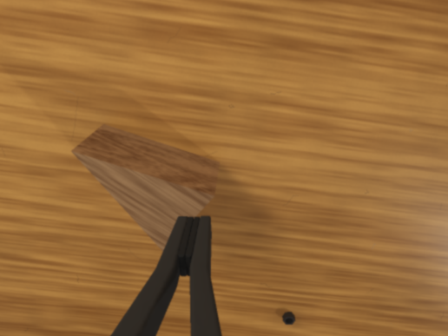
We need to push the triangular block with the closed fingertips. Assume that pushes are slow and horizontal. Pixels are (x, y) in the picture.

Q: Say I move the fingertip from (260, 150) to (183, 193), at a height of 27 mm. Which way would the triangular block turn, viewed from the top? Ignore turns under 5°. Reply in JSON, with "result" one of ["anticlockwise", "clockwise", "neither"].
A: {"result": "clockwise"}
